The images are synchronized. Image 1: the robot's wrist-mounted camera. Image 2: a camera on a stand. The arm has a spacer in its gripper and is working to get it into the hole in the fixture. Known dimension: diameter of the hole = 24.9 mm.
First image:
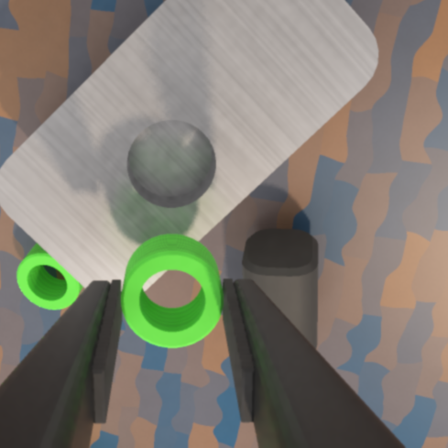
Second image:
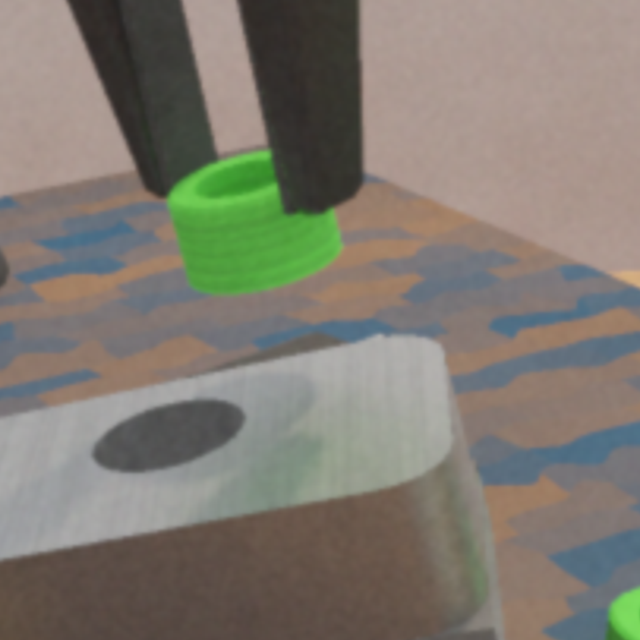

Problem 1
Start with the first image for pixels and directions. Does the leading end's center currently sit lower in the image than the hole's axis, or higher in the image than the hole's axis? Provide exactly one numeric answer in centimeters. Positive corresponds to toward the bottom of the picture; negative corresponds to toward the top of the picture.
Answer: 2.7

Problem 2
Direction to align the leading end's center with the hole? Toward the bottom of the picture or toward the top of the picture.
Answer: Up
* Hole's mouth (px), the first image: (171, 164)
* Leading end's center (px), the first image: (171, 279)
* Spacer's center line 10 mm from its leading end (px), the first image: (172, 293)
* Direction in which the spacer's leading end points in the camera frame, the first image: [0.00, -0.21, 0.98]
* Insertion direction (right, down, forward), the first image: [-0.02, -0.20, 0.98]
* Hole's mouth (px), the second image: (167, 435)
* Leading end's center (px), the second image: (264, 261)
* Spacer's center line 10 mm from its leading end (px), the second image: (249, 205)
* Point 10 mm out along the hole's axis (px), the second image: (151, 379)
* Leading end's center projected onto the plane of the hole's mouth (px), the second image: (291, 361)
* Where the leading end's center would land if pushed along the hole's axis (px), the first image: (170, 257)
